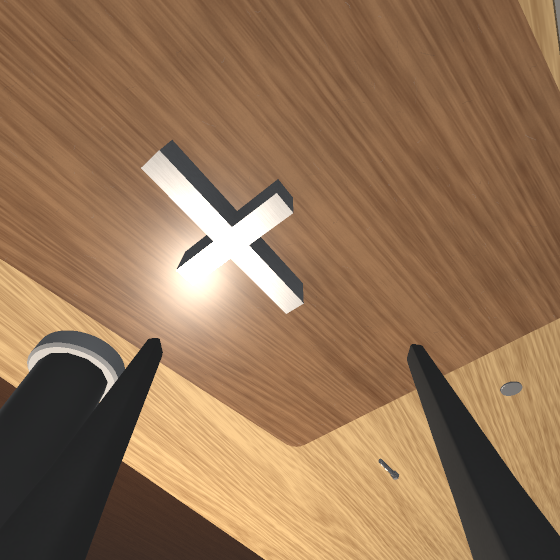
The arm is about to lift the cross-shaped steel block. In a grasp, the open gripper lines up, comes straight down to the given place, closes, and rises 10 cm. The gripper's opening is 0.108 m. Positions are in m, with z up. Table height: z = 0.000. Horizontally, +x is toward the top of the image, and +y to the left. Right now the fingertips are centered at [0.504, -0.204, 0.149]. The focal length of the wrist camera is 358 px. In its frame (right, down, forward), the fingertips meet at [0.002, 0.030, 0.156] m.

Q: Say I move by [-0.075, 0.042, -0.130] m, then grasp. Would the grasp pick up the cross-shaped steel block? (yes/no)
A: no

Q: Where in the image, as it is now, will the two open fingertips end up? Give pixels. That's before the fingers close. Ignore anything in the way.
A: [174, 301] and [299, 304]

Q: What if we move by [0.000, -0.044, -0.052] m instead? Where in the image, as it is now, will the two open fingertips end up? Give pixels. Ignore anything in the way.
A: [267, 281] and [462, 285]

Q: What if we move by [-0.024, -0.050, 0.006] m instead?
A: [276, 395] and [513, 402]

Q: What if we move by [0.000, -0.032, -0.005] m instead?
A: [235, 338] and [477, 344]

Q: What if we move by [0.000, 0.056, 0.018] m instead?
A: [7, 375] and [277, 382]

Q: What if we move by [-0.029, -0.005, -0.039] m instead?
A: [199, 333] and [388, 338]

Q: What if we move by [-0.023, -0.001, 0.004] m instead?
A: [169, 388] and [403, 394]

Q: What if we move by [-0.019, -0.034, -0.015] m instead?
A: [245, 353] and [462, 358]
